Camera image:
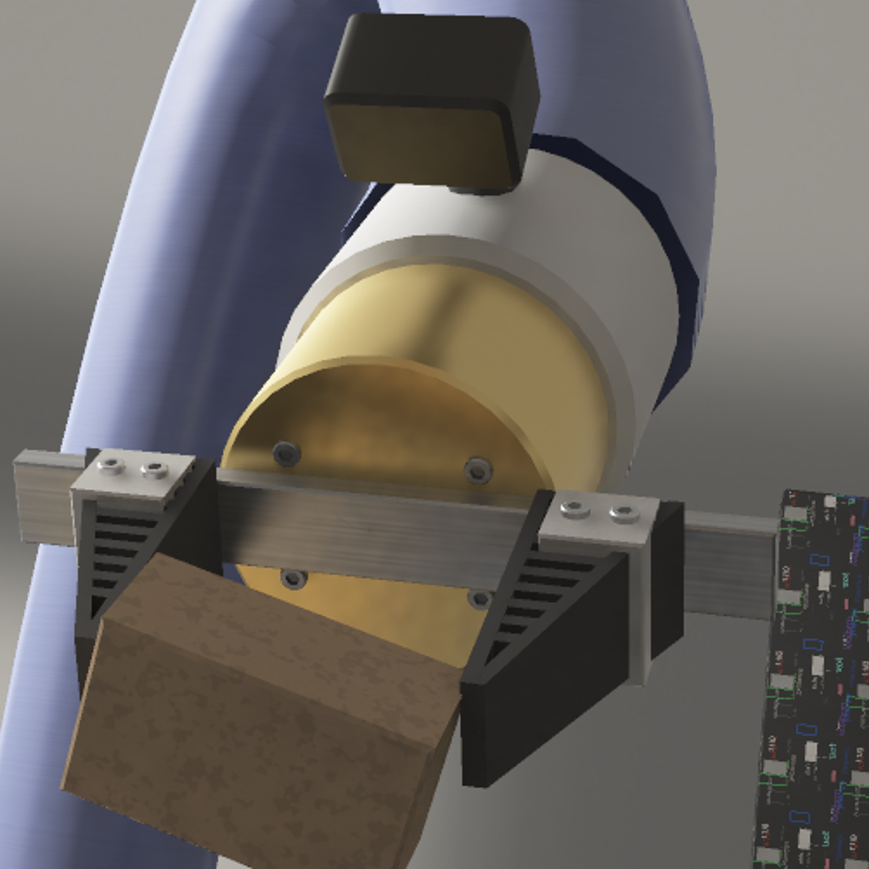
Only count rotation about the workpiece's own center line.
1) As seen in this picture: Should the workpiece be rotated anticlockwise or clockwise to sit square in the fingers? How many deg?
16 degrees anticlockwise
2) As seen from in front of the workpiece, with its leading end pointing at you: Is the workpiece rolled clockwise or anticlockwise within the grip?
clockwise
